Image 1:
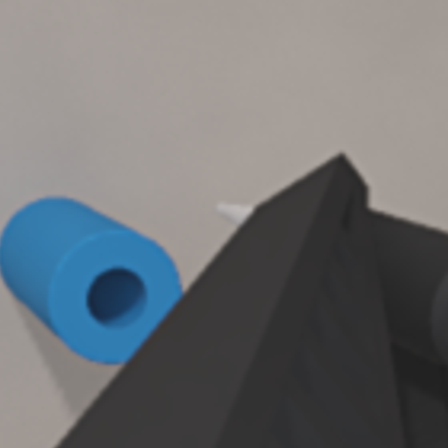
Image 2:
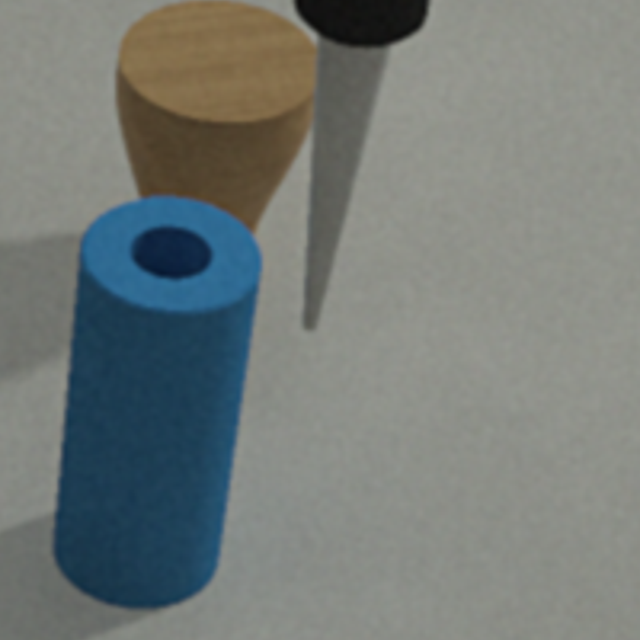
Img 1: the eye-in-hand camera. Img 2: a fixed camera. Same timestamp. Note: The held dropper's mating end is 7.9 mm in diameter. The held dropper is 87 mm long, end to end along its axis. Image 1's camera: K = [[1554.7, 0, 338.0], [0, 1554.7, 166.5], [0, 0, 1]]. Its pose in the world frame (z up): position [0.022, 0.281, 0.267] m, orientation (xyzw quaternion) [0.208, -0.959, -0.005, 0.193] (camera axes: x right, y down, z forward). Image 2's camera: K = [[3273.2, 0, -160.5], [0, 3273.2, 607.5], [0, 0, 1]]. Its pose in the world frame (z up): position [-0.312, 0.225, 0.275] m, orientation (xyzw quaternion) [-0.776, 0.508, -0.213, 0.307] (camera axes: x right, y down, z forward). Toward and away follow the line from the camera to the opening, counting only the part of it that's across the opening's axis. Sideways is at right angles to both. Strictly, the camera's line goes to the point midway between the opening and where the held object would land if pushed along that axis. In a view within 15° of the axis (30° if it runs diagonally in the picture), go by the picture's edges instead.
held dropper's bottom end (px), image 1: (221, 208)
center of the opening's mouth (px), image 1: (117, 297)
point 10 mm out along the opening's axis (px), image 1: (133, 309)
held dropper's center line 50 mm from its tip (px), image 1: (349, 259)
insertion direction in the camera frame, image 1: [-0.37, -0.09, 0.93]
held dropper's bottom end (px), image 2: (309, 326)
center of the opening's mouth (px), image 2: (171, 252)
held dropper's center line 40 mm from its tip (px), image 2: (359, 14)
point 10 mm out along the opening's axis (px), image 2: (179, 180)
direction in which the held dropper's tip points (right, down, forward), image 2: [-0.02, 0.69, 0.72]
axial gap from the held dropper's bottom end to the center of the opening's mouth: 2 mm
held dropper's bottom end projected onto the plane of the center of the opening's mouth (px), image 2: (307, 344)
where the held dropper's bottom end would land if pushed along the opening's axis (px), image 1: (216, 206)
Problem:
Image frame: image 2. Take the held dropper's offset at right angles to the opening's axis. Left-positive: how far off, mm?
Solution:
-16 mm
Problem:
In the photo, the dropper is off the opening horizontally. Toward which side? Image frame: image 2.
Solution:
The right side
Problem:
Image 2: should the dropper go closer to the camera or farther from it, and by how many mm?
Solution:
farther from the camera, 12 mm
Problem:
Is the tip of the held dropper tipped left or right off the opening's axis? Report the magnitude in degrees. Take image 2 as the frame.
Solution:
0°
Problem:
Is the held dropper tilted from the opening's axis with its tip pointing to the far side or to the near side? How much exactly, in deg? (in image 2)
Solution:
0°
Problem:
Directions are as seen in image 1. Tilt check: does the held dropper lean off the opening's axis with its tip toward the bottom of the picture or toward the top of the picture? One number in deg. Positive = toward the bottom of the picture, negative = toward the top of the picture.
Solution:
0
